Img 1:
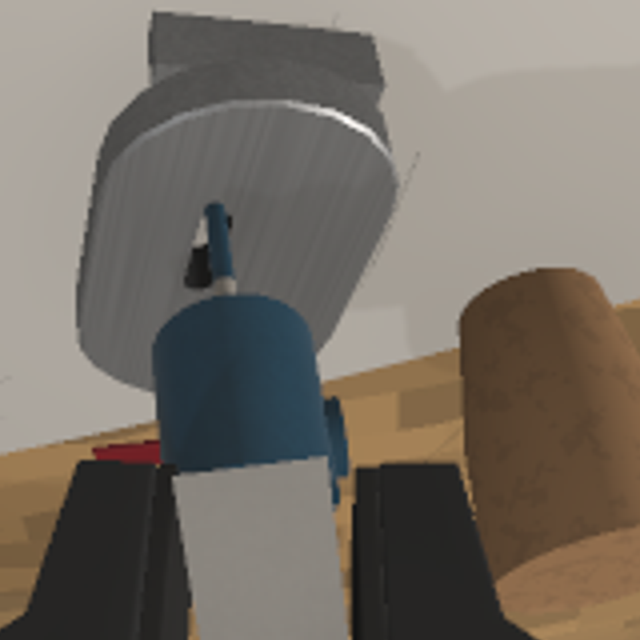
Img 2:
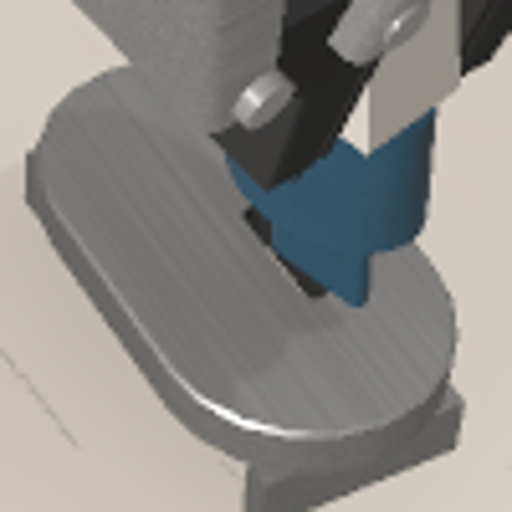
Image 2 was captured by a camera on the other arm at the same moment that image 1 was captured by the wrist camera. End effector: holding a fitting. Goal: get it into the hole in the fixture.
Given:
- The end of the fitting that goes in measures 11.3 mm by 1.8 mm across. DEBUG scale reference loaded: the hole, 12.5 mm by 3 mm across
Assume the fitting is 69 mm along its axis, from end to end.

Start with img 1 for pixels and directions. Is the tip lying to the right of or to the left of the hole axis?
Right
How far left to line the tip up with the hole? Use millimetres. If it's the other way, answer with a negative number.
1.1
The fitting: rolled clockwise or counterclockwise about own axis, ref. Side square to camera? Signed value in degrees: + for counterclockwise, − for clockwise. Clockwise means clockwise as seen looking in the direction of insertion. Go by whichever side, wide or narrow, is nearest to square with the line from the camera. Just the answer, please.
-0.9
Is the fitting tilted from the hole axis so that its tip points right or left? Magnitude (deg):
1.4° left
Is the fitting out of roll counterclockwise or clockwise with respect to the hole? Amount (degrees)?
14.6° counterclockwise
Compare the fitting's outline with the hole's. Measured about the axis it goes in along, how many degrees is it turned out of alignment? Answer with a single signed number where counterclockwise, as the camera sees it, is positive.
+14.6 degrees
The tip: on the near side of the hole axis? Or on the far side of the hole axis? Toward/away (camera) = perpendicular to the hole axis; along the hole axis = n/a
Near side
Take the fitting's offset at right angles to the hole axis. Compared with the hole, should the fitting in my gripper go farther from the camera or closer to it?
It should go farther from the camera.
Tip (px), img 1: (217, 236)
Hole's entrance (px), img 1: (207, 252)
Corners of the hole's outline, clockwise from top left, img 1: (203, 211), (235, 213), (210, 290), (181, 288)
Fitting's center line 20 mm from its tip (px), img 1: (243, 436)
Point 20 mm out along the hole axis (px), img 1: (225, 438)
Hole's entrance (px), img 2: (286, 250)
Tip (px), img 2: (319, 273)
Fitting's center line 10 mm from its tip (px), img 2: (323, 198)
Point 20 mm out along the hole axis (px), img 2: (306, 101)
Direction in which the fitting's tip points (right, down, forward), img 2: [0.09, 0.71, 0.69]
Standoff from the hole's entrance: 2.0 mm
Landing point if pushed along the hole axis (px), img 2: (317, 287)
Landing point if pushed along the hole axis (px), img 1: (215, 219)
